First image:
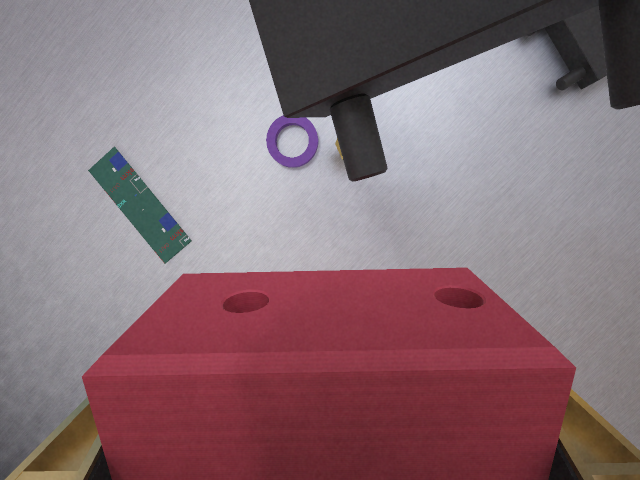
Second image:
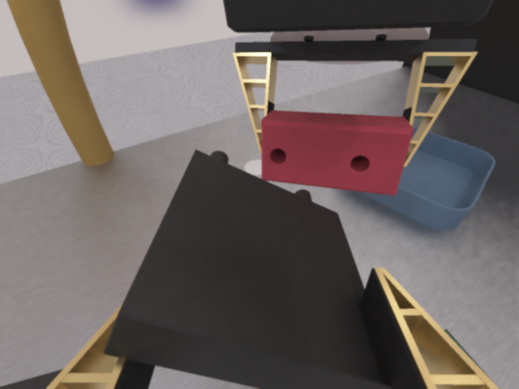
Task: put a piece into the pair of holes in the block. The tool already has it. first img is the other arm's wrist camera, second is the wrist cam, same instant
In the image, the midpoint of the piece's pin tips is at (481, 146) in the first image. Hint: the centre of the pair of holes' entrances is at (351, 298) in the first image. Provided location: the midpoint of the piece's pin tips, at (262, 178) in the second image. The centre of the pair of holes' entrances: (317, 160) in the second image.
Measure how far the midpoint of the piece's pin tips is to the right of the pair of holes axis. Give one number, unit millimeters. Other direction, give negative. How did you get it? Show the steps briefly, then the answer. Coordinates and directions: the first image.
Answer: Tip at (481, 146), pair of holes at (351, 298)
Gap along the axis ≈ 28.6 mm
Pushed straight in, it lands at (463, 296)
Its miss has a component of 111.3 px to the right
Scale that way ≈ 5.23 px/mm
Offset = 111.3 / 5.23 = 21.3 mm
=> +21.3

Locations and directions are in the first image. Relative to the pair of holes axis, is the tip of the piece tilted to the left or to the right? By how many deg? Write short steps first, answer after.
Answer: Tip at (481, 146)
20 mm back along its center line: (457, 22)
If it were straight, that would be at (497, 10)
The difference has a component of 39.0 px to the left
At about 7.0 px/mm, that's 39.0 / 7.0 = 5.6 mm
Its rear end leans asin(5.6 / 20) = 16° that way, so its tip points to the right
=> Right, 16 degrees

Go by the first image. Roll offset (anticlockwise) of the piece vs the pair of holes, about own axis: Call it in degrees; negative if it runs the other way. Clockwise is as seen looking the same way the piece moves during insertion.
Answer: -29

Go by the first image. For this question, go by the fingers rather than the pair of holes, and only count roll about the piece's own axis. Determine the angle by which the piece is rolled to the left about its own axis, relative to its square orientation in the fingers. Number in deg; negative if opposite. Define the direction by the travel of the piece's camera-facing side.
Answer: +29

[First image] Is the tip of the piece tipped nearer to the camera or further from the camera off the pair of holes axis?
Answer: Nearer

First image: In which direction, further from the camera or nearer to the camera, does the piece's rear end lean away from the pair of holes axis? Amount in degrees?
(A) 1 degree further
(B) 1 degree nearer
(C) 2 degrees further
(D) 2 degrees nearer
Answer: C

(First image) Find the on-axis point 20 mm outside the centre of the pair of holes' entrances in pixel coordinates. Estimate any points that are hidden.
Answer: (352, 198)

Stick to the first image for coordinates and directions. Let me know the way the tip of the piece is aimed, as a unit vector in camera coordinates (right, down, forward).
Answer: [0.28, 0.94, 0.19]

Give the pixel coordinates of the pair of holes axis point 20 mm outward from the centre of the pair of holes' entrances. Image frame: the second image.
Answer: (313, 176)

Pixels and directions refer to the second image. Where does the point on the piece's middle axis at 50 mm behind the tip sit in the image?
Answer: (261, 265)

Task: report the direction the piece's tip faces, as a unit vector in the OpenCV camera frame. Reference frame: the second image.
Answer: [0.01, -0.58, 0.82]

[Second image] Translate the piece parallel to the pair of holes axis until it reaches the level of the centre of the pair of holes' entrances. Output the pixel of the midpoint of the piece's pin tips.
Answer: (276, 155)
